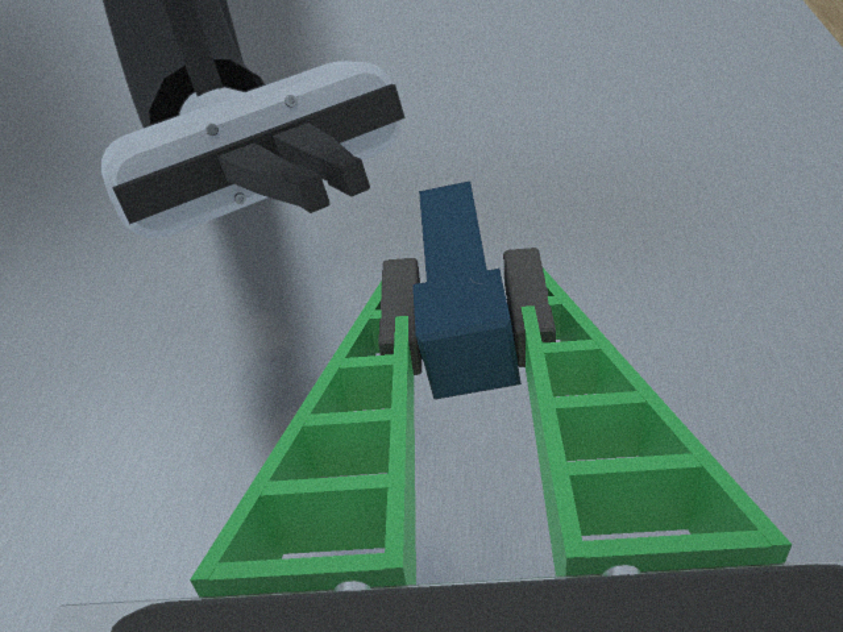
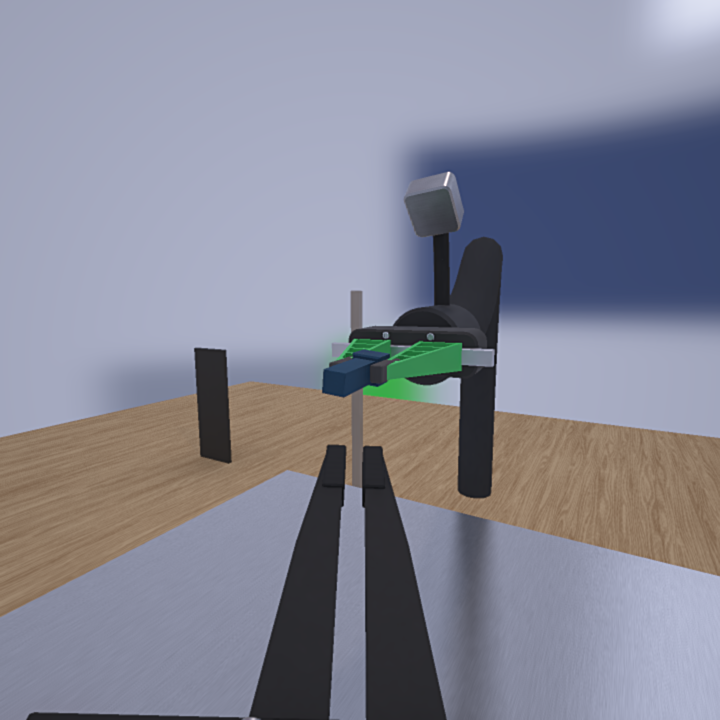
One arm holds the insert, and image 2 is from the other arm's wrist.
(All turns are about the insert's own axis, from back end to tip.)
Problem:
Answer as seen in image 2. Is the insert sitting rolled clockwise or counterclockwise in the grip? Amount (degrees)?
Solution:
clockwise, 6 degrees
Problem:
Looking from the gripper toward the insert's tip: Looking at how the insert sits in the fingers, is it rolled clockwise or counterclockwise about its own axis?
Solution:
counterclockwise
